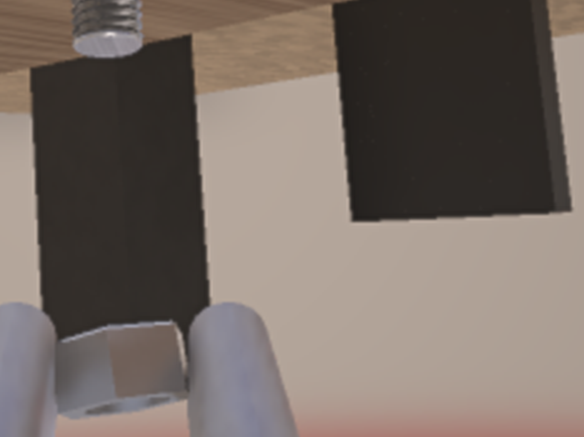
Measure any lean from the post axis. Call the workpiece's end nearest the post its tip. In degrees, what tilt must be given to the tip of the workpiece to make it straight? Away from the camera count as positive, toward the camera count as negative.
-7.6°
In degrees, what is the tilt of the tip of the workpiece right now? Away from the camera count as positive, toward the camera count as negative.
+7.6°
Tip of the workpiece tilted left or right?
Left
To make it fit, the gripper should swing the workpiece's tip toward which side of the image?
Right
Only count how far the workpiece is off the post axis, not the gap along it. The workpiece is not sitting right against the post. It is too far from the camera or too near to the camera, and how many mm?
Too far from the camera, by 3 mm.
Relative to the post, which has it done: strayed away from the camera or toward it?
away
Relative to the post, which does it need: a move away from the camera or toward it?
toward
